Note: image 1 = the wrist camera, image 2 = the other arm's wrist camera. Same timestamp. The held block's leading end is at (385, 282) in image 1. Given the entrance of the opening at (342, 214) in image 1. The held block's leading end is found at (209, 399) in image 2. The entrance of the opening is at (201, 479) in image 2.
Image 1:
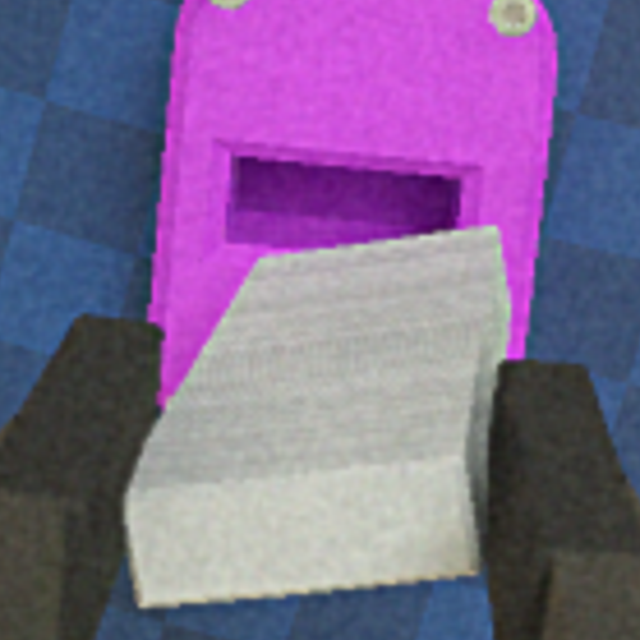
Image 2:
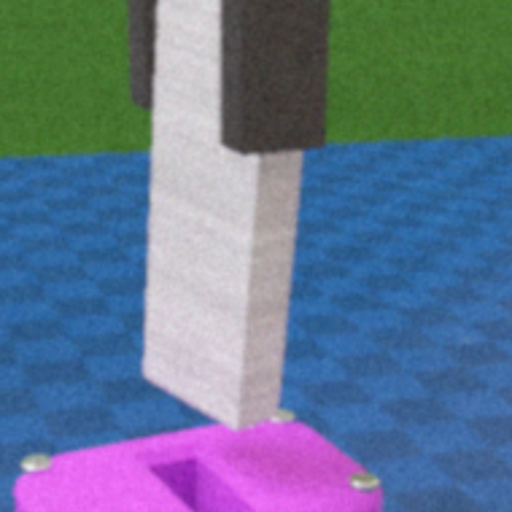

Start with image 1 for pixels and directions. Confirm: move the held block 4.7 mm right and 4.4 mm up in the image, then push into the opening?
Not yet. That move goes the wrong way. Swing the held block's tail end 5° right, pivoting on its leading end. Twist it 15° clockwise, as seen from its tail end. Move the held block 4.7 mm left and 4.4 mm up in the image. Then guide it straight in.
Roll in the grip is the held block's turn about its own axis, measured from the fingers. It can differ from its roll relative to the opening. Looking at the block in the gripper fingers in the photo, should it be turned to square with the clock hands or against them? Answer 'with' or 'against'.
with
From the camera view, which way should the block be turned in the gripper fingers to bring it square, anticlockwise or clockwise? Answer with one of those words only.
clockwise
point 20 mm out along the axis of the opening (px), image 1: (337, 257)
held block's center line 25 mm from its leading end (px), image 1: (360, 355)
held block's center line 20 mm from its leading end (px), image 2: (216, 290)
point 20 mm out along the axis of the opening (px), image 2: (200, 371)
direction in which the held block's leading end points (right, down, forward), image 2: [-0.11, 0.85, 0.51]
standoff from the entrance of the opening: 12.3 mm
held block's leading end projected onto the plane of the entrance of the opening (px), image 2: (209, 463)
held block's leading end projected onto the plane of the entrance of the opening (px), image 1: (385, 254)
